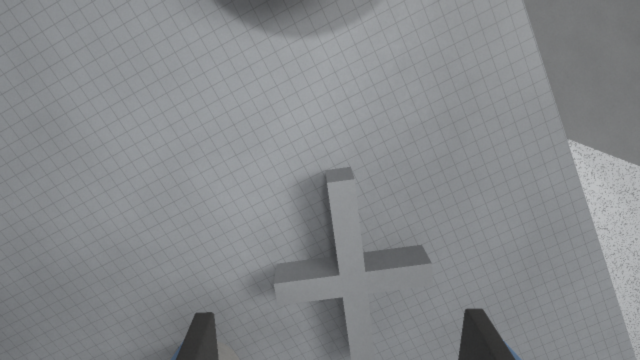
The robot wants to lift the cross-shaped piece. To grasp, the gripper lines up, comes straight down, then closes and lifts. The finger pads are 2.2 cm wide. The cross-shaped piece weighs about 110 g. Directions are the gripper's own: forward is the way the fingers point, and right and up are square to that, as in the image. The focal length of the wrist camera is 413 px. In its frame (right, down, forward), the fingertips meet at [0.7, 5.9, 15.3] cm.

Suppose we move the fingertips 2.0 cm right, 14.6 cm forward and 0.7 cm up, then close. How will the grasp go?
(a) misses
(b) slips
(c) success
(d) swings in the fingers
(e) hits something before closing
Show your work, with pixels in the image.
Open fingertips: [290, 187] and [418, 186]
Their height above the table: 0.4 cm
Way in: clear.
The fingers overlap it by 2.3 cm from their tips.
Width at the pads: 1.8 cm
Once gripped, the pads press on it head-on.
Weight: about 110 g
Center of mass: [352, 274], 6.5 cm horizontally from the middle of where it's gripped
The pads can hold that.
Answer: c

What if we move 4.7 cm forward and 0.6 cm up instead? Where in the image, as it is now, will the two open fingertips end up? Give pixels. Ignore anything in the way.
[237, 261] and [427, 259]

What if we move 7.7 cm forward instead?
[247, 243] and [412, 241]

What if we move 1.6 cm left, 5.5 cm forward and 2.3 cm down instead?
[212, 304] and [387, 301]
